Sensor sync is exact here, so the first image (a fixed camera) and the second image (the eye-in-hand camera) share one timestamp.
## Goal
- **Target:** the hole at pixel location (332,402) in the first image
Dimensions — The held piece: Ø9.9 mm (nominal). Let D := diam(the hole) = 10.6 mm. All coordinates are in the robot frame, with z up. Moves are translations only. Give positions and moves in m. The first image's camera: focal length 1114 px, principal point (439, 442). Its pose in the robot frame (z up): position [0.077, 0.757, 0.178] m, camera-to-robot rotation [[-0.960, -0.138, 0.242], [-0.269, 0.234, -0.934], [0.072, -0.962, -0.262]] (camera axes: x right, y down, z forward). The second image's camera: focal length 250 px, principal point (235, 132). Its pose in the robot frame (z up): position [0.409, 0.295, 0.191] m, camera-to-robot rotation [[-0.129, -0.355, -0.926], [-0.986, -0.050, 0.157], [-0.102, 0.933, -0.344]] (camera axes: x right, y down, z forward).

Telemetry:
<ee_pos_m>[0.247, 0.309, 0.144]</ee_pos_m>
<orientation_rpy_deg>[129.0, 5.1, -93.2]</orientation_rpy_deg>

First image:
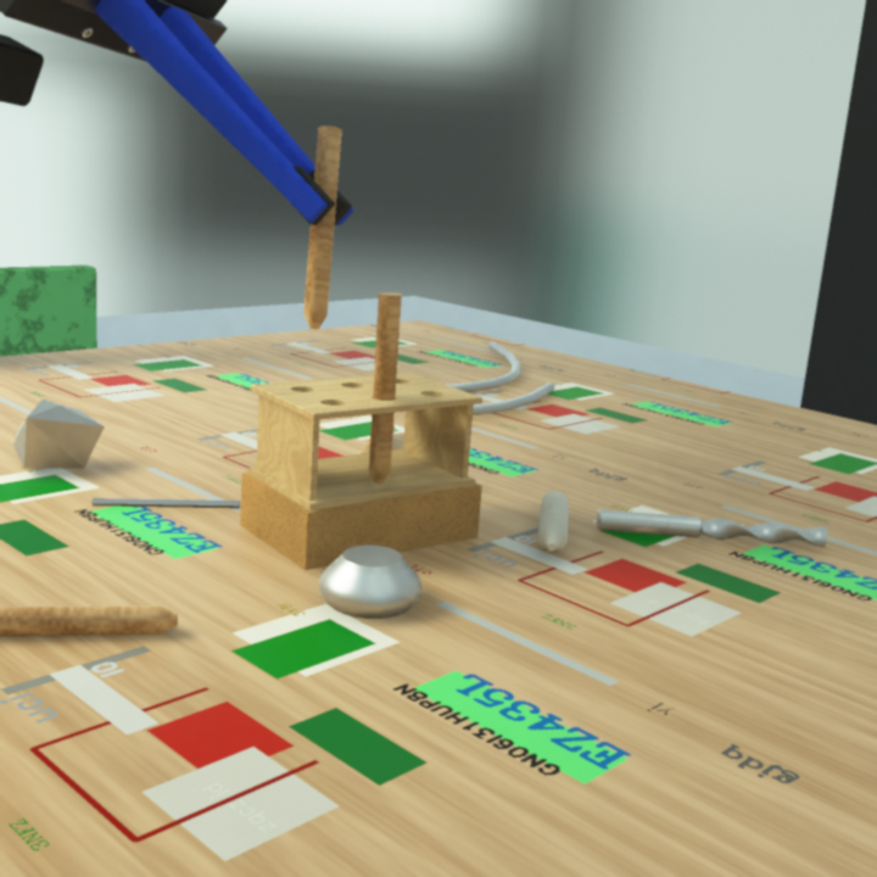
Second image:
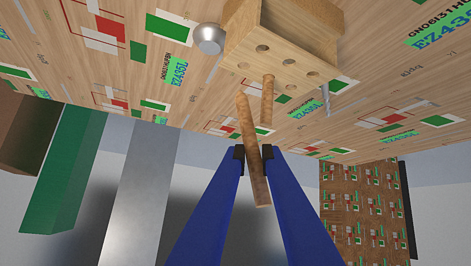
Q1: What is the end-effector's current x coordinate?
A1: 0.247

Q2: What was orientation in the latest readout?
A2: [129.0, 5.1, -93.2]

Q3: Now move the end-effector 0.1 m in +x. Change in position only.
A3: [0.100, 0.000, 0.000]
